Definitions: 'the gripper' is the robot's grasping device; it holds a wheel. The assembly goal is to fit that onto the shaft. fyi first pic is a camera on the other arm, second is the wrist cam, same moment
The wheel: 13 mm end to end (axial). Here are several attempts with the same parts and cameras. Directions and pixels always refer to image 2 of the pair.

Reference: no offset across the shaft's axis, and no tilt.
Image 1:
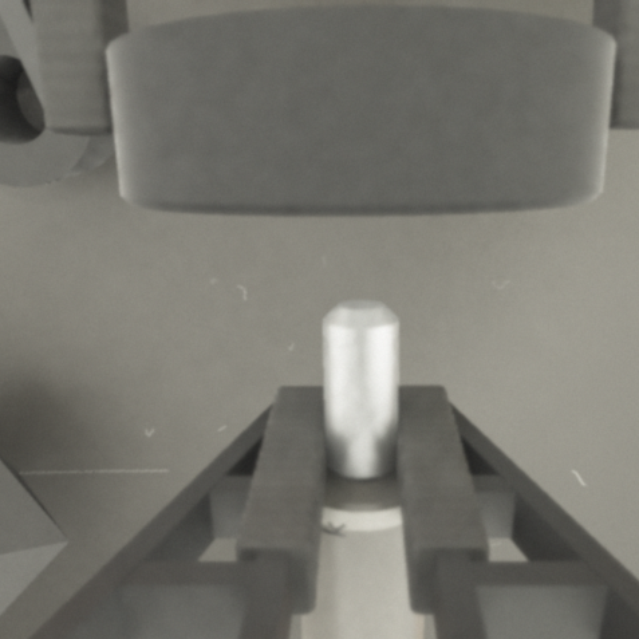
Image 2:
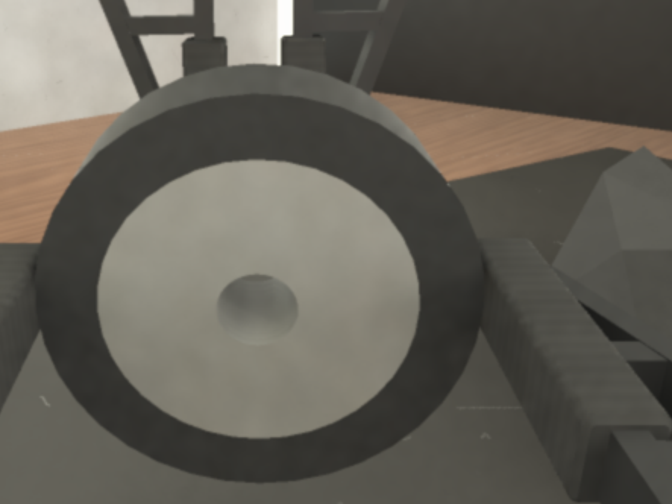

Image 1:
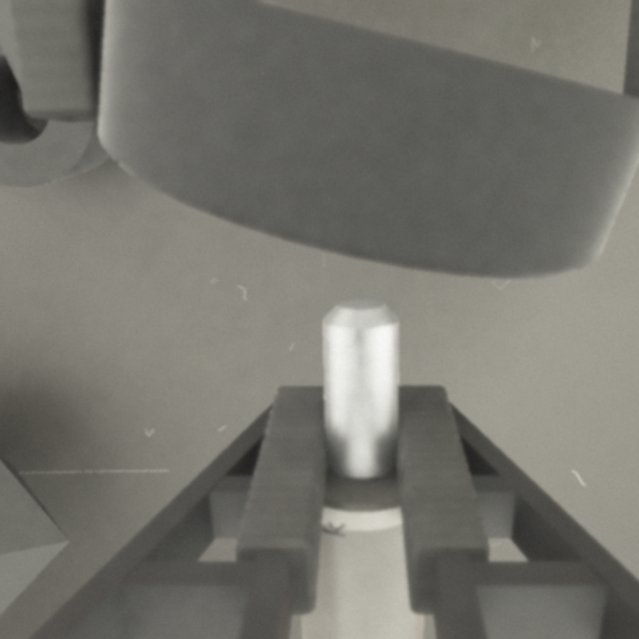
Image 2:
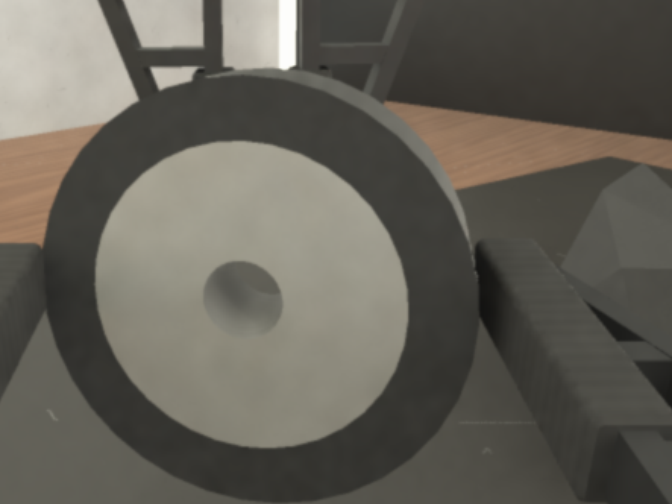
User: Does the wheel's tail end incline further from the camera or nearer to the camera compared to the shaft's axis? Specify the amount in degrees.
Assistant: 10 degrees nearer

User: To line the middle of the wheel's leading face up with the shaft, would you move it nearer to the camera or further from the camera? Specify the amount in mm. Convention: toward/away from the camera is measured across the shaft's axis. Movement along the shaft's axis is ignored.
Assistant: 4.0 mm further

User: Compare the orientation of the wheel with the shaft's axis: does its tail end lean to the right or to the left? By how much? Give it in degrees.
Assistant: 13 degrees left

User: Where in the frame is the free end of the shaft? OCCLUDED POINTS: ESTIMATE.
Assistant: (264, 241)

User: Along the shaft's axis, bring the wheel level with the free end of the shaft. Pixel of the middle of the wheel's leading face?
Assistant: (267, 216)

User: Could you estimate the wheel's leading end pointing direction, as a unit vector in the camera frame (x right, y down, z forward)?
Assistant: [0.27, -0.19, 0.94]

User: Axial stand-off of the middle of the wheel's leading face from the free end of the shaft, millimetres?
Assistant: 13.0 mm

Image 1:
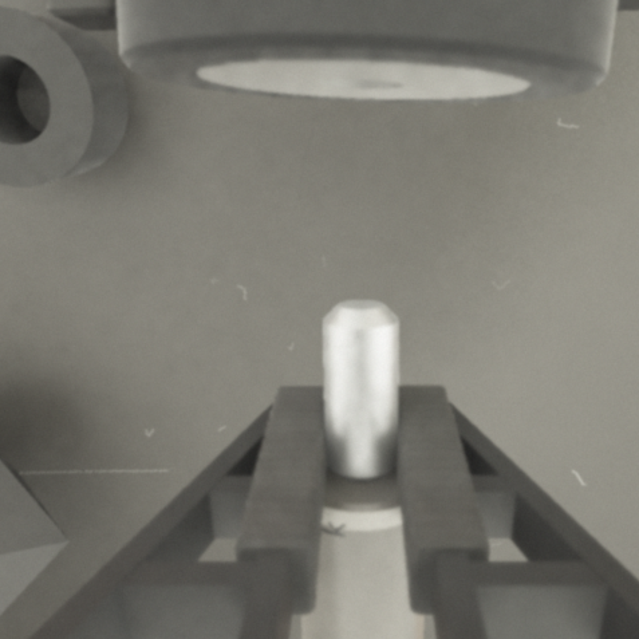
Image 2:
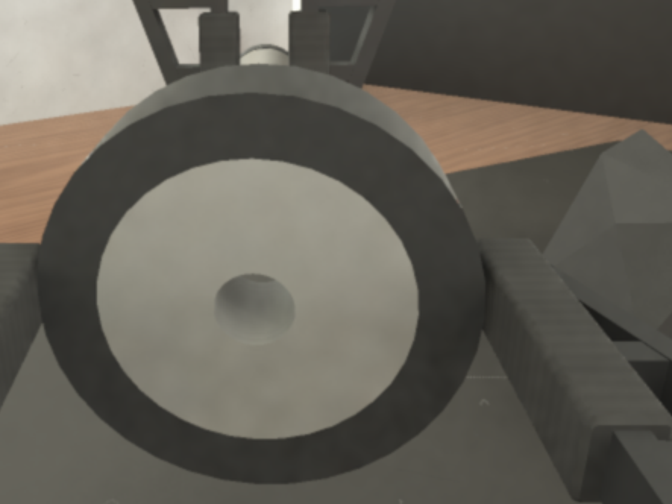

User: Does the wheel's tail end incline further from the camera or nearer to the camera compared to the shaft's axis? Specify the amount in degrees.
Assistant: 0 degrees

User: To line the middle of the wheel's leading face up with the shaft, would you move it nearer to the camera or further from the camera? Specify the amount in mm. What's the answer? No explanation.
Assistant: 2.1 mm nearer

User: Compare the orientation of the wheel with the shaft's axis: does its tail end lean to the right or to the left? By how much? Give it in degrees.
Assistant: 3 degrees left

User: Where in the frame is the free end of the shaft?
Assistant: (264, 168)

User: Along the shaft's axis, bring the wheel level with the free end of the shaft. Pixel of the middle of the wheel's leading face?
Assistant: (262, 180)

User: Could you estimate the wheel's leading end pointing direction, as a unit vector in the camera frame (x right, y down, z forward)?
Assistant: [0.10, -0.35, 0.93]

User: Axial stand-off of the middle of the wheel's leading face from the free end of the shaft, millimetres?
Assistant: 22.8 mm

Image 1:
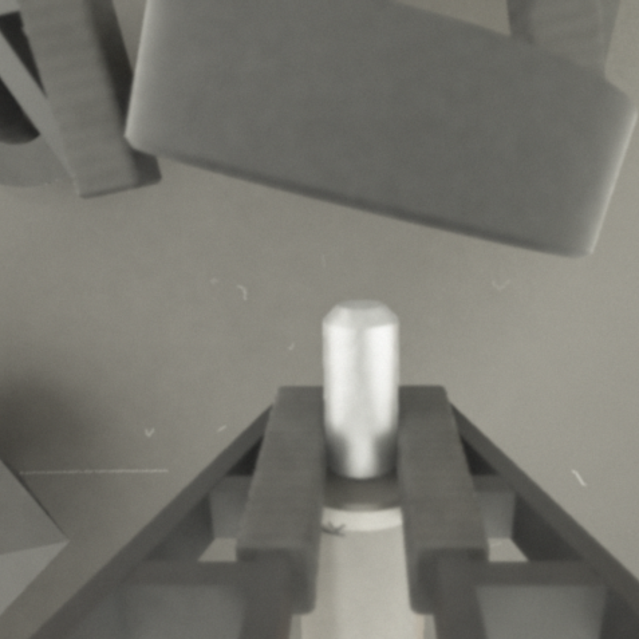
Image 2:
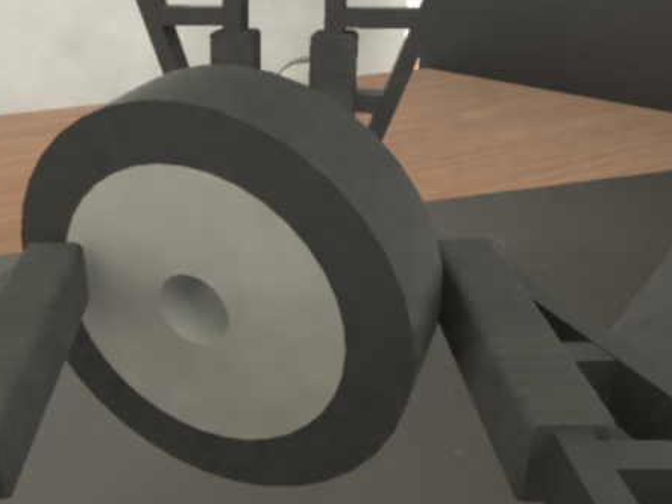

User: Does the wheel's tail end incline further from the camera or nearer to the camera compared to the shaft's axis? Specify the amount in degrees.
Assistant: 7 degrees further

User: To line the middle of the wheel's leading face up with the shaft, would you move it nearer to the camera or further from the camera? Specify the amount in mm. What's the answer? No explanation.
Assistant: 0.0 mm

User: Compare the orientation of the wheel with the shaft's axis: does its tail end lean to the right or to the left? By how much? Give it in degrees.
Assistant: 13 degrees left

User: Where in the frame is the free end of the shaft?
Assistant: (262, 210)

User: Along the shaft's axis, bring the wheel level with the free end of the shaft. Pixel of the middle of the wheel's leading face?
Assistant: (262, 210)

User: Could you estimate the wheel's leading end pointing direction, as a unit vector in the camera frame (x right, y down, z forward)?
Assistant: [0.46, -0.39, 0.80]

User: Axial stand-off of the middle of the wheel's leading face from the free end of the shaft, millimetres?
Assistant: 11.1 mm

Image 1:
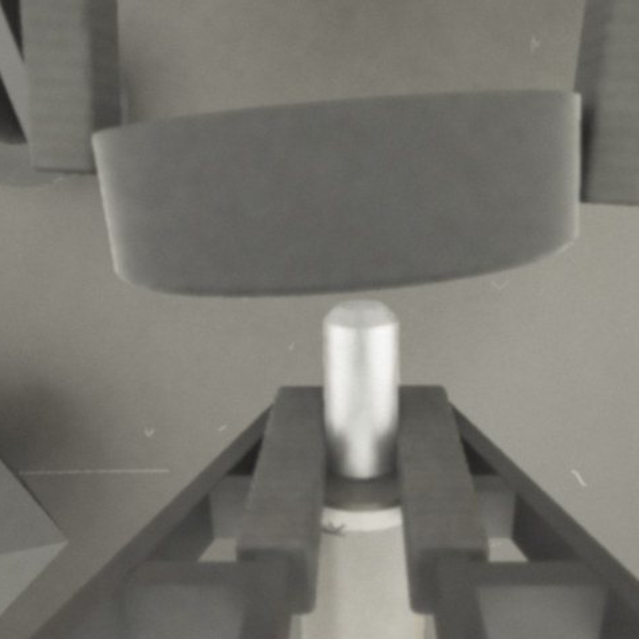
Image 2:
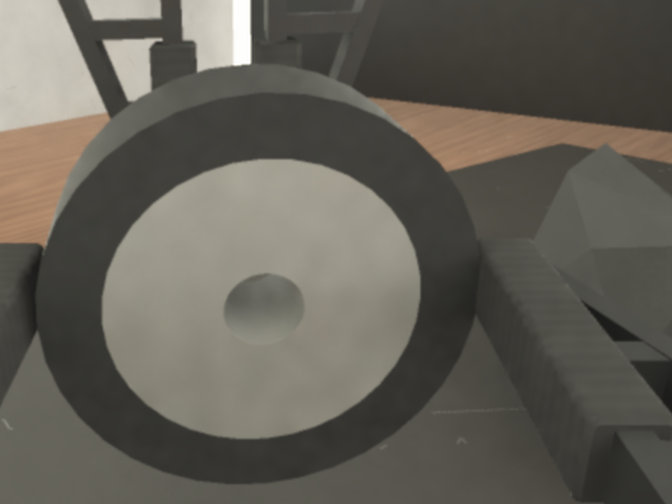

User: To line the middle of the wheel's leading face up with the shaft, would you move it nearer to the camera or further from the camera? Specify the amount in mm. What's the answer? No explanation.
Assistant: 0.9 mm nearer

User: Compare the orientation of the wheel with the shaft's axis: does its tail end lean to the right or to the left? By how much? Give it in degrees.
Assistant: 4 degrees right

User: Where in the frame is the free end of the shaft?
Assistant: (233, 225)

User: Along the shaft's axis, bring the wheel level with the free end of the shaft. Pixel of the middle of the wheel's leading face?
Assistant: (245, 230)

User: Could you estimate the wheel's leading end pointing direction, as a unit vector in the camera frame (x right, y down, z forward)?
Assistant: [-0.10, -0.35, 0.93]

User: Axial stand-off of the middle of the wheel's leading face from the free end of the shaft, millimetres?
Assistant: 5.9 mm

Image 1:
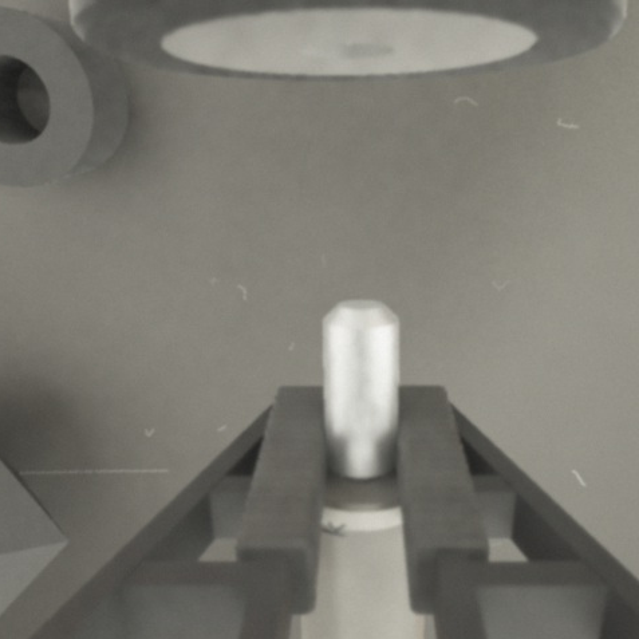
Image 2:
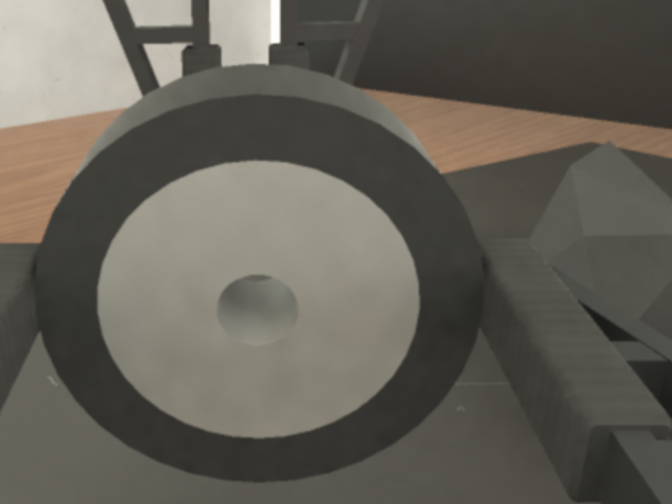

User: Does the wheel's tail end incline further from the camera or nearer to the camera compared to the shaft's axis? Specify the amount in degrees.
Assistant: 0 degrees

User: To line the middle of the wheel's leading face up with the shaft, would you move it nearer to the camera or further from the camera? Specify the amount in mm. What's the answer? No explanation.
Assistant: 4.2 mm further

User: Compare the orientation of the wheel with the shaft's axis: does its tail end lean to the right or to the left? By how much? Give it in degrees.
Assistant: 0 degrees

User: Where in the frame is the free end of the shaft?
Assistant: (247, 199)

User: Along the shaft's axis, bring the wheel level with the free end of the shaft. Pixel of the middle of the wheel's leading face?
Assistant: (253, 174)

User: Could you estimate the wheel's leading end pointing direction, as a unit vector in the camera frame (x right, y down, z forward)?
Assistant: [0.02, -0.37, 0.93]

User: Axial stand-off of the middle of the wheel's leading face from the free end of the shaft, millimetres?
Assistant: 25.0 mm
